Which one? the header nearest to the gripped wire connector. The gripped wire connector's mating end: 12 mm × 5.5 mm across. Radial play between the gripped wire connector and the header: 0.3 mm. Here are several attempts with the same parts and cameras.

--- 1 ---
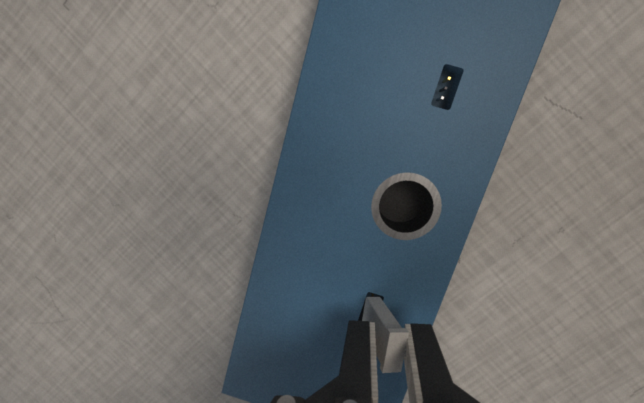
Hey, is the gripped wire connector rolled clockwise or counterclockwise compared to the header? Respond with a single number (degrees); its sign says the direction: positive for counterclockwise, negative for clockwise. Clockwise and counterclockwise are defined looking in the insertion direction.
9
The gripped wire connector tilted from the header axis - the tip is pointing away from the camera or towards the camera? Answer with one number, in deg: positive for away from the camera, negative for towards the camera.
-5
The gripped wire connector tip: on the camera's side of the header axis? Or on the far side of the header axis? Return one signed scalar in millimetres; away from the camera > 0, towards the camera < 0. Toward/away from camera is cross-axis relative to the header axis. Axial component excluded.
0.3
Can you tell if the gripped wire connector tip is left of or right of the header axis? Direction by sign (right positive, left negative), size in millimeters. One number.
-0.1
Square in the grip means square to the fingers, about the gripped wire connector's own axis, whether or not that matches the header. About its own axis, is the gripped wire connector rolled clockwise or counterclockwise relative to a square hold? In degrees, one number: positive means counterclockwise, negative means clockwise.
-8

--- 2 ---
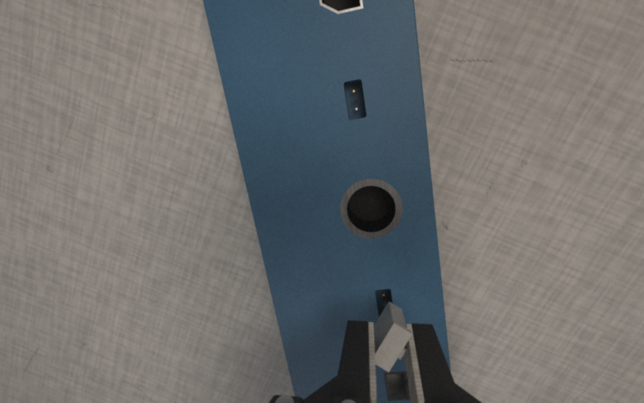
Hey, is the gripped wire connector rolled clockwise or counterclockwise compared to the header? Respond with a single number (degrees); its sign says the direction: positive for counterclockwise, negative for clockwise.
-38
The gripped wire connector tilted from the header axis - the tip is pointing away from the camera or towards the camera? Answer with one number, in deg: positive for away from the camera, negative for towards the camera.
13
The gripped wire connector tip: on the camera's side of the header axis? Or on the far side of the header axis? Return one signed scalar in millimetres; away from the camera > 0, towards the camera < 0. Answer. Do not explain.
-2.0
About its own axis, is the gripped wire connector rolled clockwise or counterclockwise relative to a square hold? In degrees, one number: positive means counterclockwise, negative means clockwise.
-29

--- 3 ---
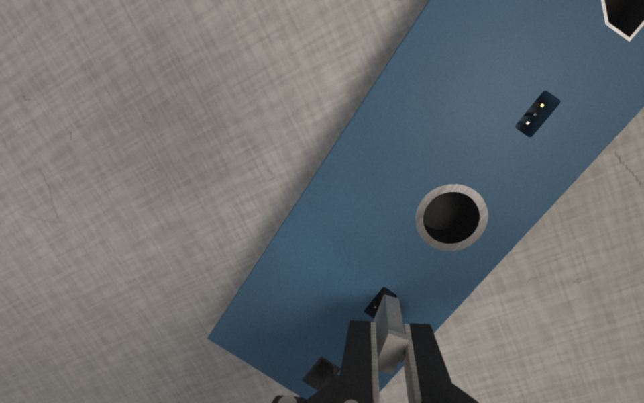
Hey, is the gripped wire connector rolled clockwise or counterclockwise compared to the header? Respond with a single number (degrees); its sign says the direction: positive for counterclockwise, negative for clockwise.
17
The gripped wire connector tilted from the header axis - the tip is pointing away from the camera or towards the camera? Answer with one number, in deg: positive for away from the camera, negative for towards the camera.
-3
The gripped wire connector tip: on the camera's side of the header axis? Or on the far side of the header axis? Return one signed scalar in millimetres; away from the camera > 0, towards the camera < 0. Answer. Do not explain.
1.5
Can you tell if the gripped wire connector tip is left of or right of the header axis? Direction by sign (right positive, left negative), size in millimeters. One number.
1.7
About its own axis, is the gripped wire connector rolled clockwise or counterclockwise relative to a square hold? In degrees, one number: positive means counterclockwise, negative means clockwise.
-17

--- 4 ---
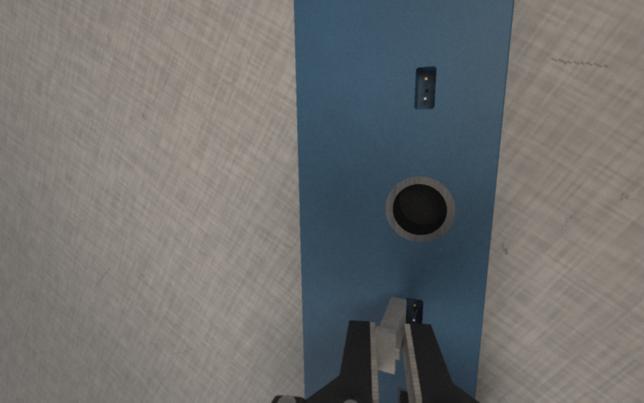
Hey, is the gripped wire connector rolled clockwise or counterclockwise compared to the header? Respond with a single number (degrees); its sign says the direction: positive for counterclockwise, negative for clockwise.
0
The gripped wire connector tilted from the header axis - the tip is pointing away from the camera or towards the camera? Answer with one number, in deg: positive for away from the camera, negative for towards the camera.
-2
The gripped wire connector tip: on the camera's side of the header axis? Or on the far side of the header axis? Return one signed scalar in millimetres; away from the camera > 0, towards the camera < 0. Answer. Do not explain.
-1.8
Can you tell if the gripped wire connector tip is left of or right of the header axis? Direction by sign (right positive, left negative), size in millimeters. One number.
-5.3
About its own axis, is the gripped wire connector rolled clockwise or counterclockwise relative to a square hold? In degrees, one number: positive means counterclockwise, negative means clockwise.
0

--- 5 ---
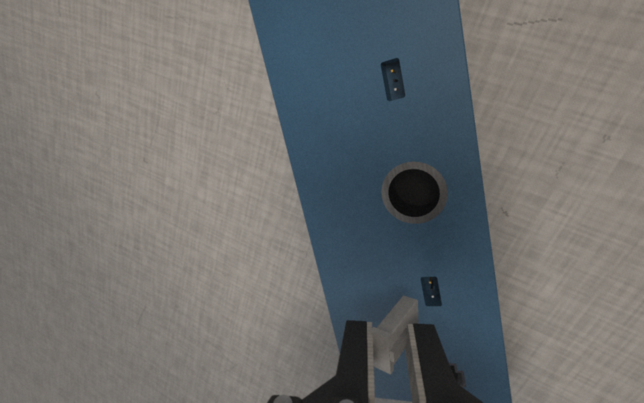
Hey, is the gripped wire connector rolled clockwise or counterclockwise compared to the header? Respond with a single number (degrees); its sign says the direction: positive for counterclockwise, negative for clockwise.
-9
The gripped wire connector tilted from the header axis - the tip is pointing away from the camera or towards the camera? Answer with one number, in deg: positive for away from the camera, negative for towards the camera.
-6
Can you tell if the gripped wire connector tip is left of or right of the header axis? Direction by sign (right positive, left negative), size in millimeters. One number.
-5.7
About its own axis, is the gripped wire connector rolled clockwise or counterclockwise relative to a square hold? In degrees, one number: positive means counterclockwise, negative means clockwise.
6

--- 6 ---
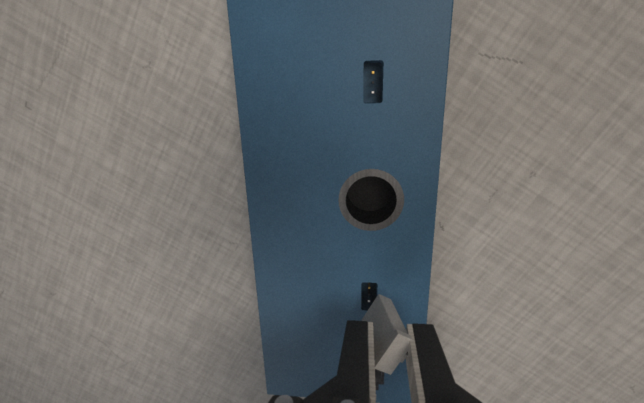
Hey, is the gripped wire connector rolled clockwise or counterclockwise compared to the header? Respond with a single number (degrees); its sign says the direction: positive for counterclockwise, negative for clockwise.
-30
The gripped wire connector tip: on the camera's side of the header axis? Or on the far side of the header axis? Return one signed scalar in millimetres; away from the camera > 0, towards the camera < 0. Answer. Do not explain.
-2.1
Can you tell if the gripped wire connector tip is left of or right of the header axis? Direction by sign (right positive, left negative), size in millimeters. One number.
2.3
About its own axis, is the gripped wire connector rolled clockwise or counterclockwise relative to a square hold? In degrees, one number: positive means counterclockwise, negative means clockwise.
-30

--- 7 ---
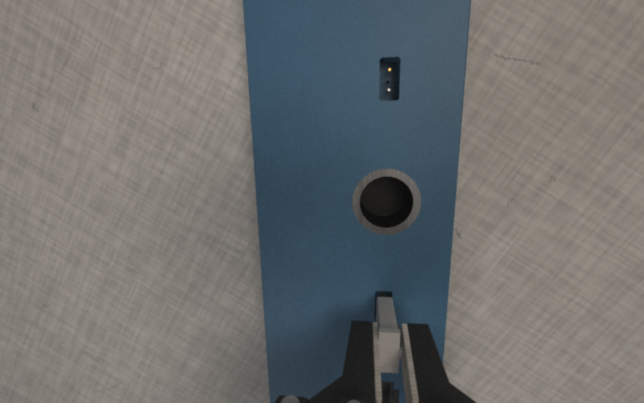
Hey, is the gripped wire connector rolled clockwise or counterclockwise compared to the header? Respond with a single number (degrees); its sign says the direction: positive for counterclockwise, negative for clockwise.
0
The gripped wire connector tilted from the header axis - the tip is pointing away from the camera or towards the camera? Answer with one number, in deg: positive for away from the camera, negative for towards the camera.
0
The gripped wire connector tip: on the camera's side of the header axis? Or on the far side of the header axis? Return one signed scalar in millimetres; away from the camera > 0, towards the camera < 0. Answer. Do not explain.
0.0
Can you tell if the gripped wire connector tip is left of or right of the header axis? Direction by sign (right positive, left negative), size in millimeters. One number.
0.0
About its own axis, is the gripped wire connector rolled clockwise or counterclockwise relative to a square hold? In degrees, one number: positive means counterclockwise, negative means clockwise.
0

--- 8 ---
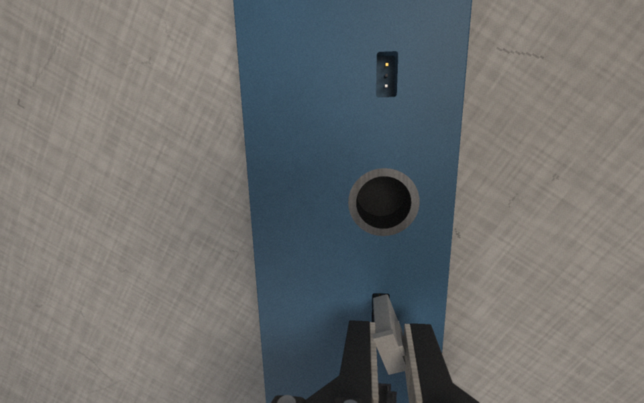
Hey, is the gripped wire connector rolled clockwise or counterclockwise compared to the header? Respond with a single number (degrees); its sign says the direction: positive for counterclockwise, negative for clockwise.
21
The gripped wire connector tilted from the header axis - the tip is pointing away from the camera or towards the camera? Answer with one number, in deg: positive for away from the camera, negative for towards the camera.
-2
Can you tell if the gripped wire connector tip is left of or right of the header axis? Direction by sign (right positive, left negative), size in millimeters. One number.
1.7
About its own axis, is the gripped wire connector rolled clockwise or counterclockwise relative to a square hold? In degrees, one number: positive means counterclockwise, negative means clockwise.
21
